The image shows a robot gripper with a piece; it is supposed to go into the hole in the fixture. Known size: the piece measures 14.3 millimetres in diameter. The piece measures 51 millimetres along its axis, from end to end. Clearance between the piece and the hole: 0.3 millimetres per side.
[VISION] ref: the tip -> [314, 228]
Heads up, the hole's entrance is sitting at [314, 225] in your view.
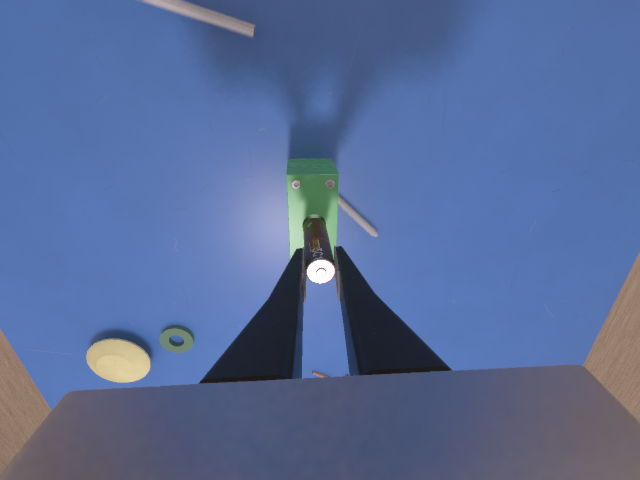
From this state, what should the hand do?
It's lined up and straight, so push it straight in.
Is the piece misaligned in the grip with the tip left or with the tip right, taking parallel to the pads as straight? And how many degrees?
Left, 2.8 degrees
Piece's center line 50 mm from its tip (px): [321, 271]
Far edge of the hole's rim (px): [315, 235]
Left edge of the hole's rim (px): [302, 227]
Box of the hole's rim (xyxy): [302, 214, 325, 236]
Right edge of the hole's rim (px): [325, 223]
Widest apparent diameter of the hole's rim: 24 px
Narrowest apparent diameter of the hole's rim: 22 px
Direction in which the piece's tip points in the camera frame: [-0.07, -0.44, 0.89]
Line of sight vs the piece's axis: 24.5 degrees
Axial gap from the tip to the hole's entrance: 4.8 mm
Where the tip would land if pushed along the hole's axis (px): [314, 225]
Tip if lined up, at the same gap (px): [314, 228]
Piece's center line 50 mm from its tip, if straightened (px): [321, 271]
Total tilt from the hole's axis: 0.0 degrees
